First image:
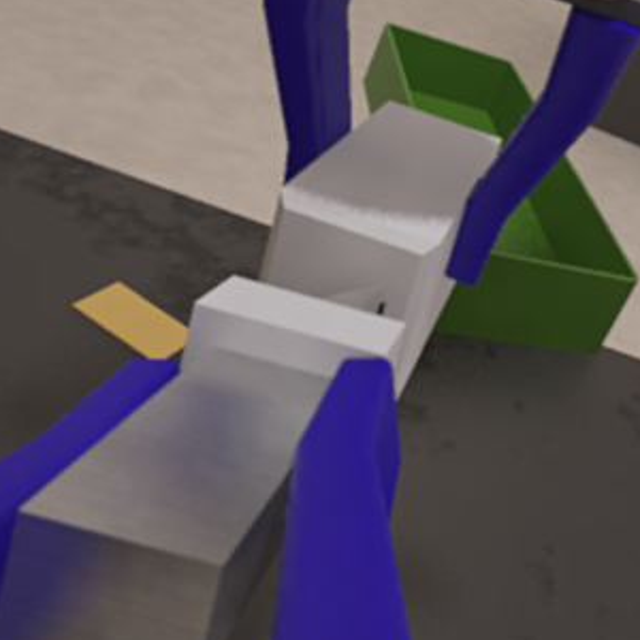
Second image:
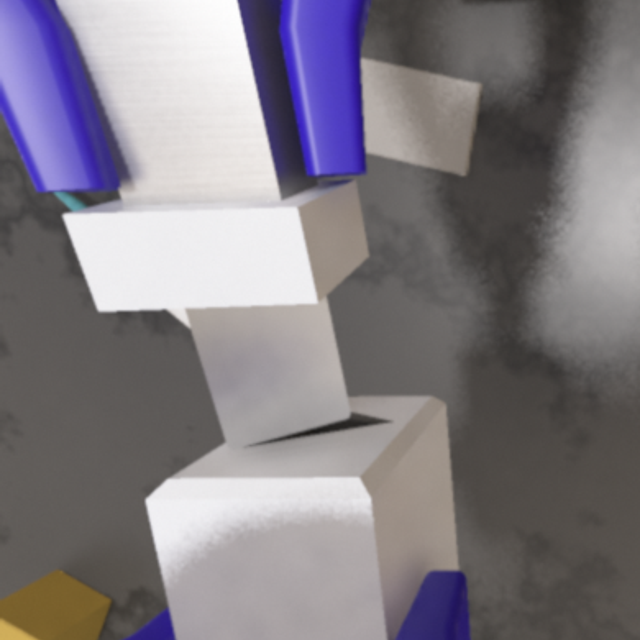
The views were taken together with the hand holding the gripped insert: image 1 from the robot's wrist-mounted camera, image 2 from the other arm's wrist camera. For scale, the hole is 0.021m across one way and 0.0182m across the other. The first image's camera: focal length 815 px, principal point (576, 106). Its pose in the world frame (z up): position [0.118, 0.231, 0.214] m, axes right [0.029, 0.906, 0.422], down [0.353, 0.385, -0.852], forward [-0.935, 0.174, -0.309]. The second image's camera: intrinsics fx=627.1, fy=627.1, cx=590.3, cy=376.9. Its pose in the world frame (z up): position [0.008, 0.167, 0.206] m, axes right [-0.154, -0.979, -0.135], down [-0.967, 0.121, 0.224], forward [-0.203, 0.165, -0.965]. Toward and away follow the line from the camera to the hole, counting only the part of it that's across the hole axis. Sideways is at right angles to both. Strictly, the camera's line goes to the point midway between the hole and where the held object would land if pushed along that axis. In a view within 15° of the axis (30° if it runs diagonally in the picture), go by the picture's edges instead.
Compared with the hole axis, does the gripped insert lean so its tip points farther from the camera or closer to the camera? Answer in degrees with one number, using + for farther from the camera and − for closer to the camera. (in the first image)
+9.6
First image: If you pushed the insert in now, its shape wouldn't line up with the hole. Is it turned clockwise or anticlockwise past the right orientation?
It's turned anticlockwise past it.
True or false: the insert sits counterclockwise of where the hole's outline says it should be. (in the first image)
True.
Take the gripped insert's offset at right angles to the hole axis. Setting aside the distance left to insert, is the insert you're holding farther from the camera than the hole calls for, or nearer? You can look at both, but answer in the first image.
Nearer
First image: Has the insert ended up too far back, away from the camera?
No
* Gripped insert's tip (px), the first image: (347, 318)
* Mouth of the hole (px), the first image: (337, 342)
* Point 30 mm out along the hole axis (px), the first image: (267, 444)
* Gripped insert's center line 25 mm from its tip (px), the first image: (298, 376)
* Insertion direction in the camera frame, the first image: [0.09, -0.26, 0.96]
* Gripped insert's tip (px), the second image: (287, 420)
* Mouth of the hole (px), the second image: (318, 422)
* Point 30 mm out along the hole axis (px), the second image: (294, 250)
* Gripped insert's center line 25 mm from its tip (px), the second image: (249, 272)
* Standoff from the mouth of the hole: 0.30 cm
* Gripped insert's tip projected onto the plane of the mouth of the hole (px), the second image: (289, 437)
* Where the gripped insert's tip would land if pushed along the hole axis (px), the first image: (352, 311)
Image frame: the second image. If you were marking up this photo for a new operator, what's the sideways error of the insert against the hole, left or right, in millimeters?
Left, 4.7 mm
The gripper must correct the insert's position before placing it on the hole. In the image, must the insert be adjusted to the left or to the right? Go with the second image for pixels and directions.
To the right
